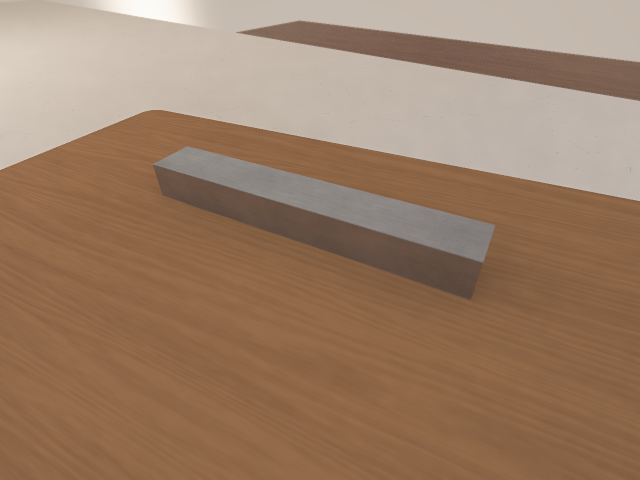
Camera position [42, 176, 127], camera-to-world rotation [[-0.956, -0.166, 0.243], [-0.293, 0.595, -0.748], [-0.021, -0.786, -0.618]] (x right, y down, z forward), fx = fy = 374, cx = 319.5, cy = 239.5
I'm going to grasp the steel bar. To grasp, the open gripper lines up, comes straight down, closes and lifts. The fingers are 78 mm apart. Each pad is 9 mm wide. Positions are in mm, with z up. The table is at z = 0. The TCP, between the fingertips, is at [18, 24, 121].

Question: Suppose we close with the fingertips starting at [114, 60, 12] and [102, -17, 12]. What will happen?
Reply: It's held firmly, and lifts cleanly.
